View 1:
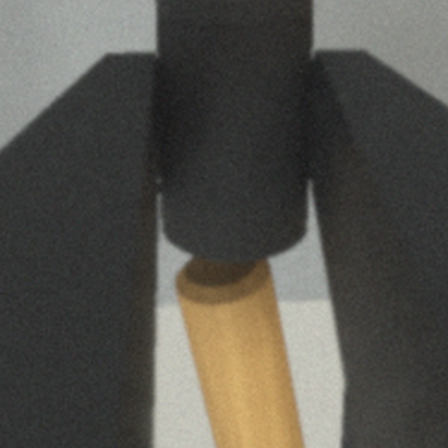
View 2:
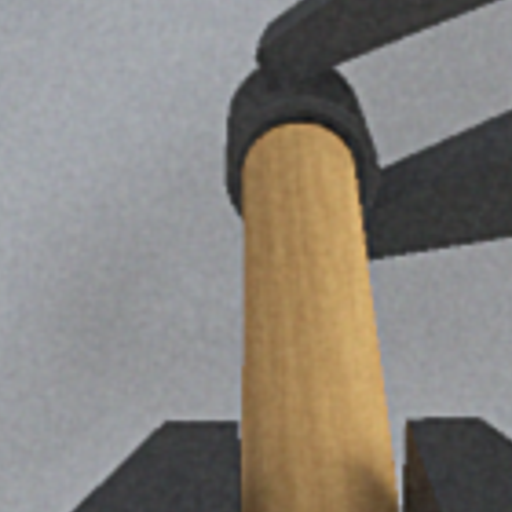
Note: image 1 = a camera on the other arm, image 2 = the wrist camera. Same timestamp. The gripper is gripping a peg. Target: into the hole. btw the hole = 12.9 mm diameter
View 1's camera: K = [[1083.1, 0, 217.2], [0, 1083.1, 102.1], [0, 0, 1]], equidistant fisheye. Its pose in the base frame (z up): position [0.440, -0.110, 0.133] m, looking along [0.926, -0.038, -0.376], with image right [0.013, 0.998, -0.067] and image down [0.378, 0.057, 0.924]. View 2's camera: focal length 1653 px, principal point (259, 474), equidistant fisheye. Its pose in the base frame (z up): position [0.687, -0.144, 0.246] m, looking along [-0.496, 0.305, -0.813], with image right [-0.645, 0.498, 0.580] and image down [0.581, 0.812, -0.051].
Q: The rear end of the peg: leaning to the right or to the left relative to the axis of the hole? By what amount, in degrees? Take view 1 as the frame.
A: 10° right
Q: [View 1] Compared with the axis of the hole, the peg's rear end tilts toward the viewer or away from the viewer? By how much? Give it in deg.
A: 5° away
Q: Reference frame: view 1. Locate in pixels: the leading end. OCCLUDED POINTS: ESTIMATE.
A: (220, 265)
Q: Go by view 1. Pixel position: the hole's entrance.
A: (234, 228)
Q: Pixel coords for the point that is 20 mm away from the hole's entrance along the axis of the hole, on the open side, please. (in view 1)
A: (234, 361)
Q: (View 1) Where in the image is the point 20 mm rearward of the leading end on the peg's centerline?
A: (246, 383)
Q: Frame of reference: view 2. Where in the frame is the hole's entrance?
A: (302, 173)
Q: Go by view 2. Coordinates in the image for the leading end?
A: (298, 169)
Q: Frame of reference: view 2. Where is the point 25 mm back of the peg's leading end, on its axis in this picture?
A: (305, 270)
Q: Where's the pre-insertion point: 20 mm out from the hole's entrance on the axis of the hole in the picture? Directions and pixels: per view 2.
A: (308, 216)
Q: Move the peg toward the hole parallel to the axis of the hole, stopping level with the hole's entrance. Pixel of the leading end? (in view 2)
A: (297, 159)
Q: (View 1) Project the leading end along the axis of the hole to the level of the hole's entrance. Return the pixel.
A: (220, 229)
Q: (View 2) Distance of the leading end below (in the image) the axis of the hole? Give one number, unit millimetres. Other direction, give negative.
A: -1.7
